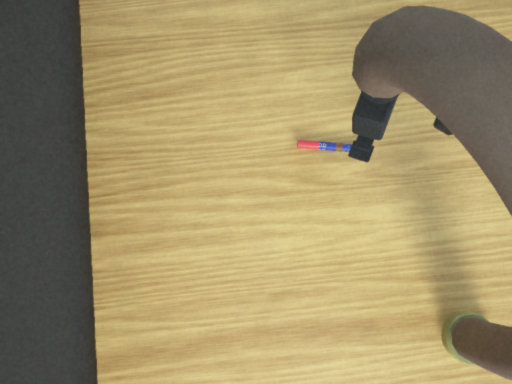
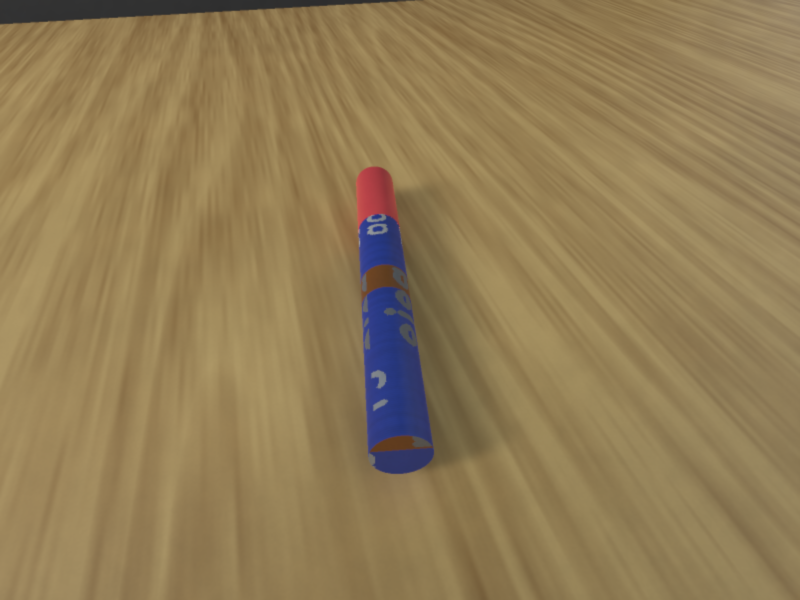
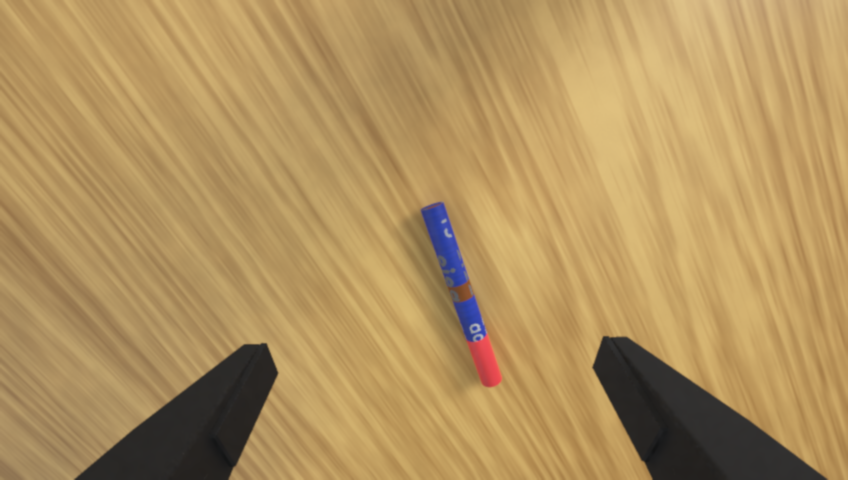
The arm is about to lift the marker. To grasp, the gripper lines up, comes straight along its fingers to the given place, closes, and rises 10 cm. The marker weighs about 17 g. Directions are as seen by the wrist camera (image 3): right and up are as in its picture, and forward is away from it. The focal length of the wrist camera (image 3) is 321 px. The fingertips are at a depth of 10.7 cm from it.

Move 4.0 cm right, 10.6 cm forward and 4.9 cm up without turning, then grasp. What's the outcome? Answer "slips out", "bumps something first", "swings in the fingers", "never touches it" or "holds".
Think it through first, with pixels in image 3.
Open fingertips: [407, 226] and [570, 221]
Their height above the table: 0.7 cm
Way in: clear.
The fingers overlap it by 1.2 cm from their tips.
Width at the pads: 1.5 cm
Once gripped, the pads press on it head-on.
Weight: about 17 g
Center of mass: [464, 299]
The pads can hold that.
Answer: holds
